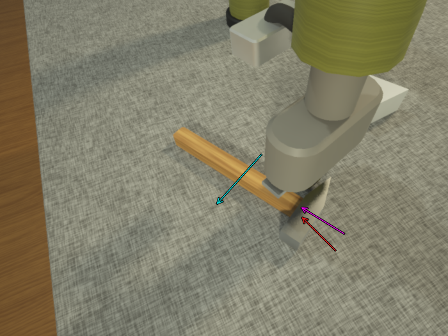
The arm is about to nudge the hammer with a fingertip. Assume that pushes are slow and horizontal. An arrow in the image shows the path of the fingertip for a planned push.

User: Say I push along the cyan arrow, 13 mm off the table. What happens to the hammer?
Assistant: It slides, and turns counterclockwise by about 45° (seen from above).
